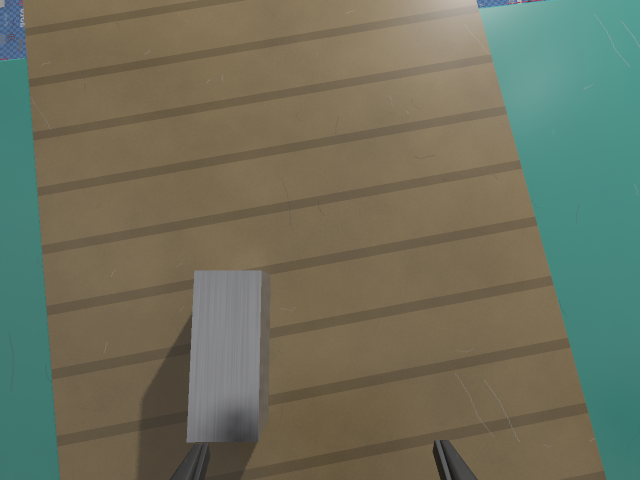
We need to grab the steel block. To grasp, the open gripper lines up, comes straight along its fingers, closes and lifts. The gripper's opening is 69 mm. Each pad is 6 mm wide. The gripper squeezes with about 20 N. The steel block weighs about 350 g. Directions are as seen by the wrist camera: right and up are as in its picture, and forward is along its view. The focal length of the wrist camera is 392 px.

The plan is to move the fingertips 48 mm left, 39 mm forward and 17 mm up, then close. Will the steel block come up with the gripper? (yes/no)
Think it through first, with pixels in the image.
Open fingertips: (119, 356) and (289, 353)
Their height above the table: 14 mm
Way in: clear.
The fingers overlap it by 20 mm from their tips.
Width at the pads: 25 mm
Once gripped, the pads press on it head-on.
Weight: about 350 g
Center of mass: (233, 348)
The pads can hold that.
Answer: yes
